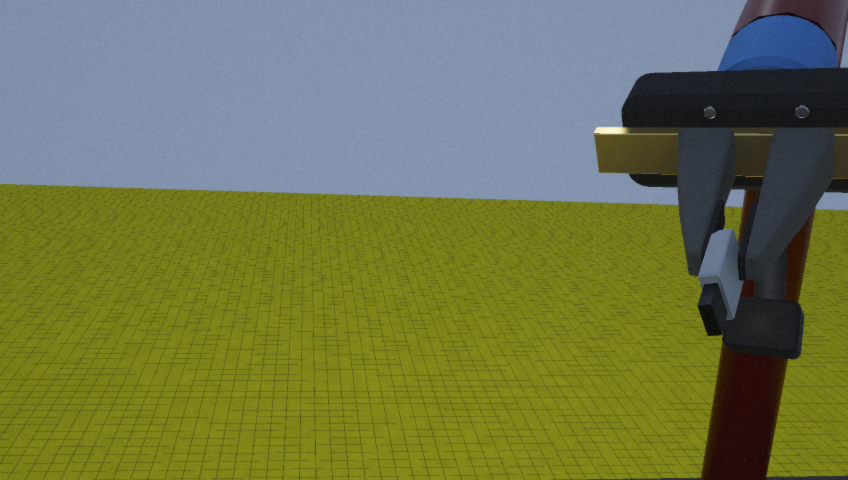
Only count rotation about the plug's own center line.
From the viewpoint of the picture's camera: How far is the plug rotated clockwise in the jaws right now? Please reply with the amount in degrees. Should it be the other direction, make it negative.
-13
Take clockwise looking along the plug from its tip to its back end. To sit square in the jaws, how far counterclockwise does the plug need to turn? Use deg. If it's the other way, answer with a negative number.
-13
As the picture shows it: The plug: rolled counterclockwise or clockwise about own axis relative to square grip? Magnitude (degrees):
Counterclockwise, 13°
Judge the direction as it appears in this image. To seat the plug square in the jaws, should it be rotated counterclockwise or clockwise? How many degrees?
Clockwise, 13°
